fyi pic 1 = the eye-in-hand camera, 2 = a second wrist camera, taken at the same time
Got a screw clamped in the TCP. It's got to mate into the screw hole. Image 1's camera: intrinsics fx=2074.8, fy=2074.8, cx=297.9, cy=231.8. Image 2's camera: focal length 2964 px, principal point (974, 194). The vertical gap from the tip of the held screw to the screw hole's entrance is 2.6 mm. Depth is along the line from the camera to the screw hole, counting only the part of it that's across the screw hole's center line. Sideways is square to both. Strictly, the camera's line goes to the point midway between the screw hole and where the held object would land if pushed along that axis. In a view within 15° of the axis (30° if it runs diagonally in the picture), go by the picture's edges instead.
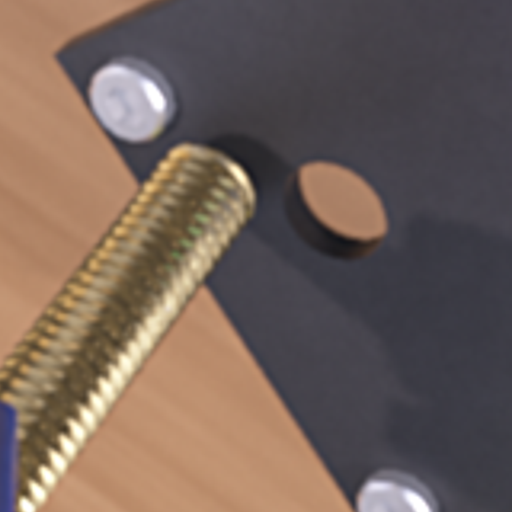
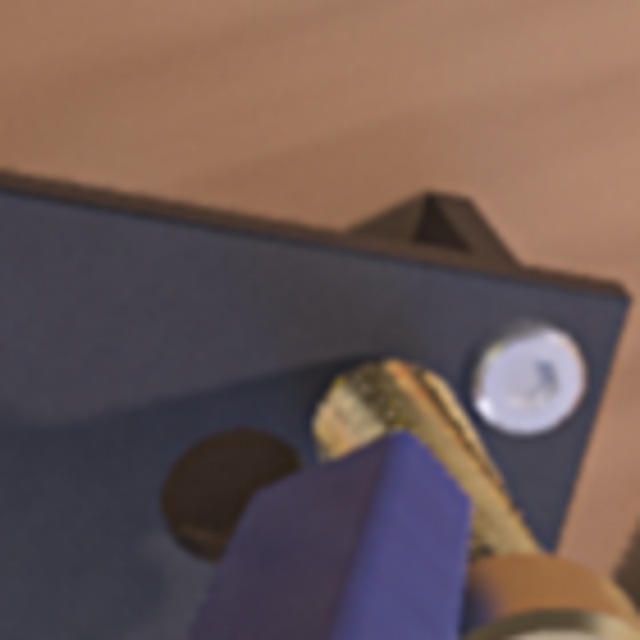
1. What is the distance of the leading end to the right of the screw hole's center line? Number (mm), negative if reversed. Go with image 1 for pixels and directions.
-8

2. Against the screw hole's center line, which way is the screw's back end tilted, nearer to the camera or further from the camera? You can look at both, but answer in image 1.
further
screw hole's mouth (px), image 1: (333, 212)
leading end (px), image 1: (210, 184)
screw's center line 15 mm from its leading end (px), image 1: (111, 314)
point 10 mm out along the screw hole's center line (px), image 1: (275, 284)
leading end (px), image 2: (385, 425)
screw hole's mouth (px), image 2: (236, 497)
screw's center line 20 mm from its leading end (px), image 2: (441, 539)
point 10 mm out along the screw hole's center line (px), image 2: (269, 572)
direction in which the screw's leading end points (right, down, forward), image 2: [-0.32, -0.21, 0.92]
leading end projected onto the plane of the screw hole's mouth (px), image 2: (375, 408)
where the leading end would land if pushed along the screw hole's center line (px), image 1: (226, 167)

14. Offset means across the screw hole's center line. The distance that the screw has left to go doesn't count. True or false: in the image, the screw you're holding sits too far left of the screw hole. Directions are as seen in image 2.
False
